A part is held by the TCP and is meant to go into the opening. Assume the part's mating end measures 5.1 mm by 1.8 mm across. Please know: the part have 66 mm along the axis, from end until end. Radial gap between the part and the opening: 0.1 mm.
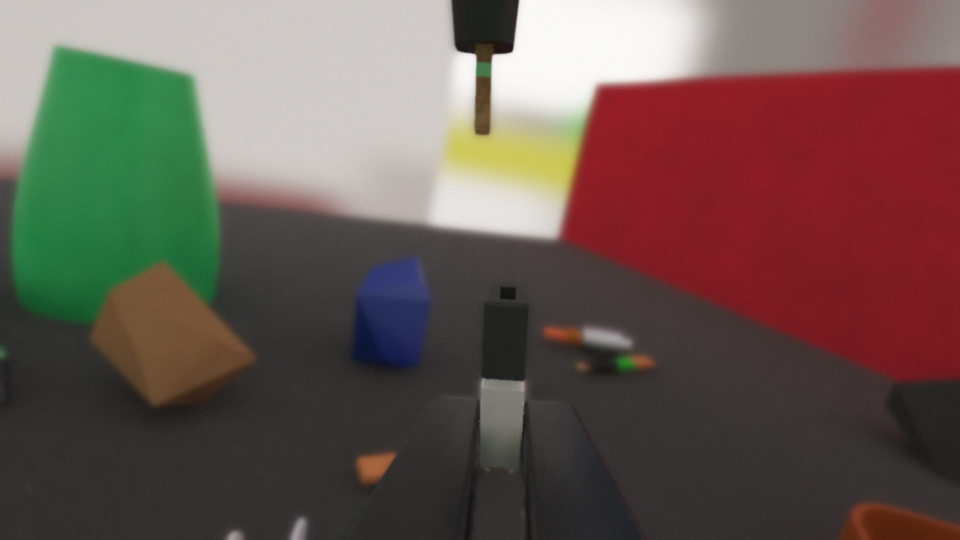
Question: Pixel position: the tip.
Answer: (482, 135)

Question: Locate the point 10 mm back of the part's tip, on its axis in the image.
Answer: (485, 39)

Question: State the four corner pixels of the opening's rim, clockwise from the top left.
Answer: (500, 286), (516, 287), (515, 299), (498, 298)

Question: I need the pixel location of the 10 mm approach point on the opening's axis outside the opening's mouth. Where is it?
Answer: (511, 214)

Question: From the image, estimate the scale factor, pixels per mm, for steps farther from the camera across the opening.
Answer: 2.3

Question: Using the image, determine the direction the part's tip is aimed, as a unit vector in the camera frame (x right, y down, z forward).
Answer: [-0.02, 0.97, 0.25]

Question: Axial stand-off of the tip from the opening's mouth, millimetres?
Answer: 19 mm

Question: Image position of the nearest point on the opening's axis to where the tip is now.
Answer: (514, 136)

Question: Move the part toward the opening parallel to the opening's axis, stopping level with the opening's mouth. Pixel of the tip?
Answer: (478, 298)

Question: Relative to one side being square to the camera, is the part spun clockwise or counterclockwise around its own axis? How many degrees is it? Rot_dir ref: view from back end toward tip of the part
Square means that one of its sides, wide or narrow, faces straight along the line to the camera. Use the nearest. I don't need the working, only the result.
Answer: 2° clockwise

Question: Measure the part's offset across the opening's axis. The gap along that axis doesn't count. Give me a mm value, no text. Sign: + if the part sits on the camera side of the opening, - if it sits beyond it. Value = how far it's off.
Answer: 3

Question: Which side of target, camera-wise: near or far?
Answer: Near.

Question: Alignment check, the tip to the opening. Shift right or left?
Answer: right
